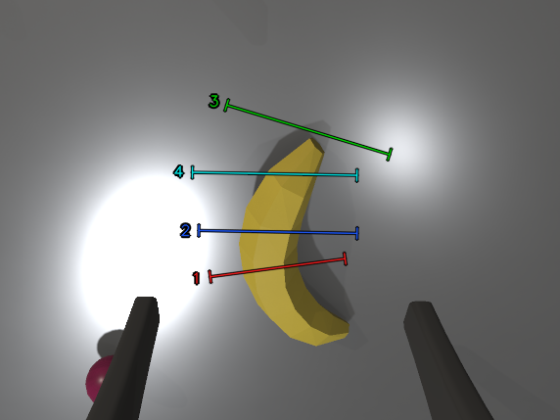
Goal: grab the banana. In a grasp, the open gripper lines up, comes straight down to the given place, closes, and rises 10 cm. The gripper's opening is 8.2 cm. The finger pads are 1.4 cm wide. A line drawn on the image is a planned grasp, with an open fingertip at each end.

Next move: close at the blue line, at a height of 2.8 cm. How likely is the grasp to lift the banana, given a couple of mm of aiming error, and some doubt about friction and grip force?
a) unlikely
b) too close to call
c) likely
a
